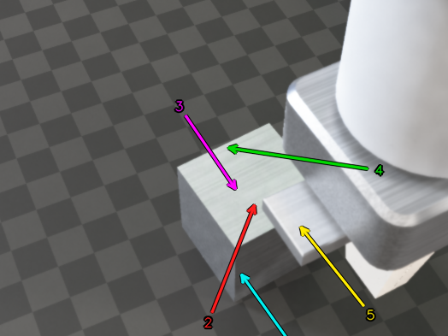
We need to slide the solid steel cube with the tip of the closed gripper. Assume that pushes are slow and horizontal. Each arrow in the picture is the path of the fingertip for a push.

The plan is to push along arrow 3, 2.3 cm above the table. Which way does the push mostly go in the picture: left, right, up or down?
down

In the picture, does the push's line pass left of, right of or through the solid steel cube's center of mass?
Through it

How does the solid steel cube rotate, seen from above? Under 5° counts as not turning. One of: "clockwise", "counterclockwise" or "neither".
neither
